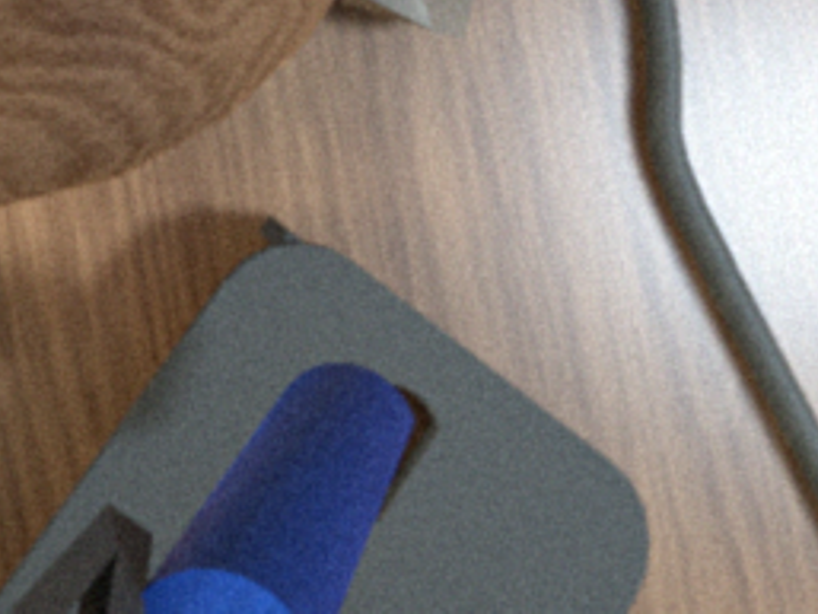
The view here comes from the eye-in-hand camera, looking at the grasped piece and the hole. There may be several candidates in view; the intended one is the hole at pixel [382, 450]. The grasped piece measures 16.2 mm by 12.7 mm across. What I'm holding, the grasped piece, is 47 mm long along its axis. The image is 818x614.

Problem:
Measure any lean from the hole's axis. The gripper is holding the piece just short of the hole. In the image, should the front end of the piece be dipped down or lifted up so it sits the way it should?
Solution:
down
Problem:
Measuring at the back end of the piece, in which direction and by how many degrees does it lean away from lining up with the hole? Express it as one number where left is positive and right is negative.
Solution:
+23°
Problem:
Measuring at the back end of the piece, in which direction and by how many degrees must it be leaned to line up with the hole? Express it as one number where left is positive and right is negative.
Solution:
-23°
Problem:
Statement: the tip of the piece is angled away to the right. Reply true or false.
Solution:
true
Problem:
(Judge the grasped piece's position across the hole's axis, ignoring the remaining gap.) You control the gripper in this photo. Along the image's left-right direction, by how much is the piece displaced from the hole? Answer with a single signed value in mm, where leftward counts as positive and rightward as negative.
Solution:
+11 mm
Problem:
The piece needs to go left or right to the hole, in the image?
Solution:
Right
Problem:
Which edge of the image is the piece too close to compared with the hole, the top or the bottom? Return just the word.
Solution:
top
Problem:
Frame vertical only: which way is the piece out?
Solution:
Toward the top
